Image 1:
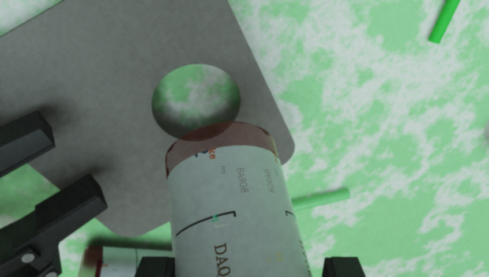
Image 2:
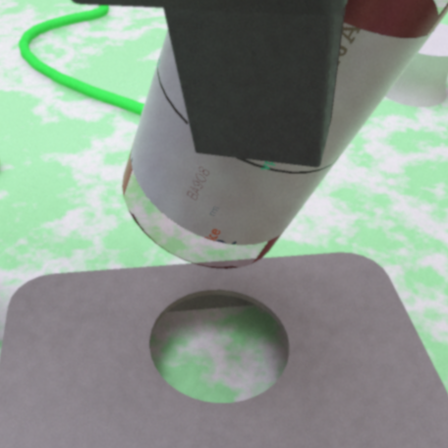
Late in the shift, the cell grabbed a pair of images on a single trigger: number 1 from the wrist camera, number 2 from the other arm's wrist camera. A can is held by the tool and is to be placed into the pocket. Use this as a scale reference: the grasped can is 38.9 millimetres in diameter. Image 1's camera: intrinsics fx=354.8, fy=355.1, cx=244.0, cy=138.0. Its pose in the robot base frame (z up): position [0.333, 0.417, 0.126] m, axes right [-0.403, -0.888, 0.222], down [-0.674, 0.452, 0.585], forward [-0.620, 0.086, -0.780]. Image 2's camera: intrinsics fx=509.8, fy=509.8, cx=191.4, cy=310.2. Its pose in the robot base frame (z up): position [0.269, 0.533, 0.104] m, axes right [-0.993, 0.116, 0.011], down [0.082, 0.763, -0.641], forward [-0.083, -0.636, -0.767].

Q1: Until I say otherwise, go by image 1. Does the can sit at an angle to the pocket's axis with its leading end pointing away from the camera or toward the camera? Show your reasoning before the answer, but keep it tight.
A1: Leading end at [220, 150]
30 mm back along its center line: [235, 231]
If it were straight, that would be at [237, 213]
The difference has a component of 21.3 px away from the camera
At about 2.13 px/mm, that's 21.3 / 2.13 = 10.0 mm
Its tail end leans asin(10.0 / 30) = 19° that way, so its leading end points toward the camera
Answer: toward
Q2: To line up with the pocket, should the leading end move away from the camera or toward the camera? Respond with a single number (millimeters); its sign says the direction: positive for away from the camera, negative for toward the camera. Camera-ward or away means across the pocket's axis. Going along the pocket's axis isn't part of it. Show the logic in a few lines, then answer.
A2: Image 1: leading end at [220, 150], pocket at [197, 105]
Image 2: leading end at [200, 206], pocket at [219, 341]
Let g be the gap along the axis, d the offset away from image 1's camera, and s the offset to the right in image 1
s ≈ 4.5 mm
In image 1 it looks 17.5 mm out along the axis: 0.52 g + 0.85 d - 0.02 s = 17.5
In image 2 it looks 31.5 mm out along the axis: 0.6 g - 0.05 d + 0.8 s = 31.5
Solving: g = 45.9 mm, d = -7.4 mm
Answer: 7.4
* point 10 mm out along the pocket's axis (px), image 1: [200, 116]
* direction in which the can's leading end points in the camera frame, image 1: [-0.19, -0.82, 0.53]
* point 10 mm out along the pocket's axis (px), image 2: [221, 320]
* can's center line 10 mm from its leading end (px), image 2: [215, 176]
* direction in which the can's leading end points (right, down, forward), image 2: [-0.33, 0.51, 0.80]
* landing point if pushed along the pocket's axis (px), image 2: [196, 326]
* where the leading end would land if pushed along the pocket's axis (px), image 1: [203, 89]
